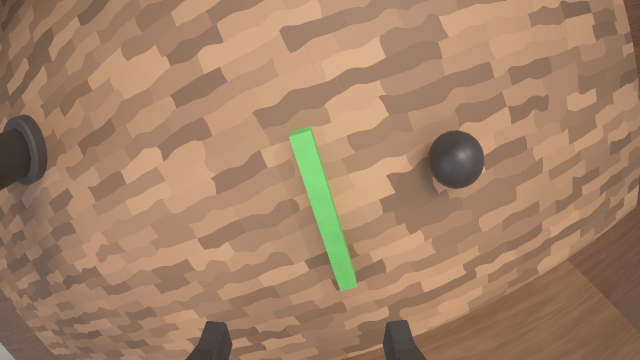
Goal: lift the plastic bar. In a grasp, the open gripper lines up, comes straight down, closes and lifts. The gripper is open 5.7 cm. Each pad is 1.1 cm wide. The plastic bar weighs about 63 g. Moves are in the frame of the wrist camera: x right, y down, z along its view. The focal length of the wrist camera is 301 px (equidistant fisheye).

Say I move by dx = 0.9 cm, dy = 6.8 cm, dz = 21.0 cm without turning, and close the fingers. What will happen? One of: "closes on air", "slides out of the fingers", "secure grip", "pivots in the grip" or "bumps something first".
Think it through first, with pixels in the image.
Open fingertips: [297, 295] and [349, 294]
Their height above the table: 1.3 cm
Way in: clear.
Between the pads: nothing. They close 1.0 cm to the side of it.
Answer: closes on air
